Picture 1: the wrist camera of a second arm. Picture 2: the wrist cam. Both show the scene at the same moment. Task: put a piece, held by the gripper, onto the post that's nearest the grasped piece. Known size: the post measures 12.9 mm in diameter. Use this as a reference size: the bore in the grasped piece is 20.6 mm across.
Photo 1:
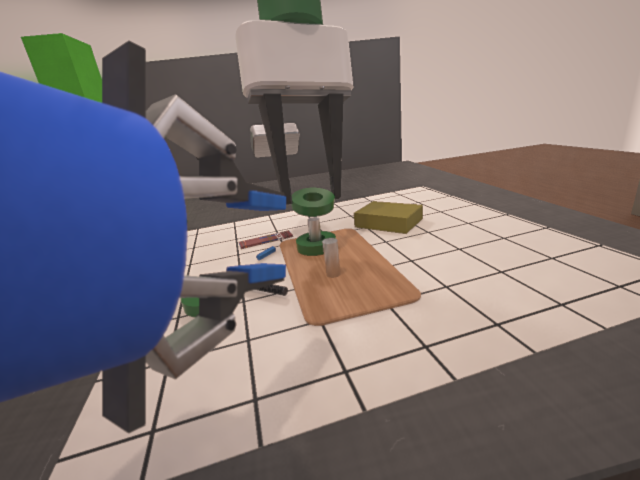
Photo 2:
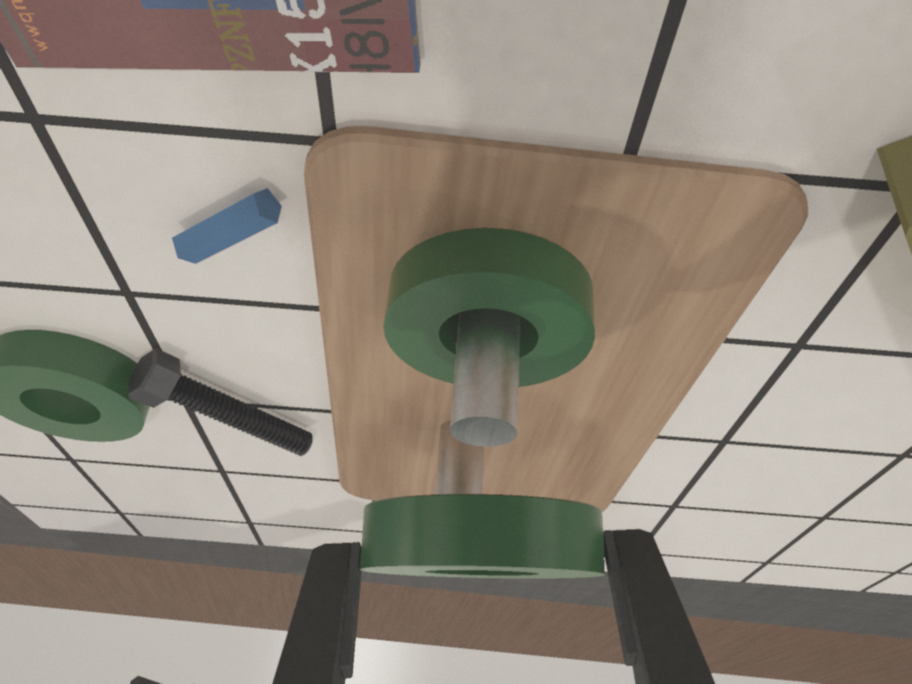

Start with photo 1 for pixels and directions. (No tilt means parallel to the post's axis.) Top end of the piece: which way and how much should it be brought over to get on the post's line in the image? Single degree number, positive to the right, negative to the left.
-5.8°
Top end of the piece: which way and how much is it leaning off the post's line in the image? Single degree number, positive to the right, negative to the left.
5.8°
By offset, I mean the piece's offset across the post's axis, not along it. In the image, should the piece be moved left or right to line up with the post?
Left
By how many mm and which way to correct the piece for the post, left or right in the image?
1.3 mm left
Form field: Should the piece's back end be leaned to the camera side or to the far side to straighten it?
The back end should be leaned 12.5° to the far side.
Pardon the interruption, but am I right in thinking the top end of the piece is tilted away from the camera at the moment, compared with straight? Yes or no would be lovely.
No
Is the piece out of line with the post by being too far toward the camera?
Yes
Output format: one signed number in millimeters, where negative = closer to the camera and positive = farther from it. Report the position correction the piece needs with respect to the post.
2.6
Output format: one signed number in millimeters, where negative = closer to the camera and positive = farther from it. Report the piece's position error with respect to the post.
-2.6
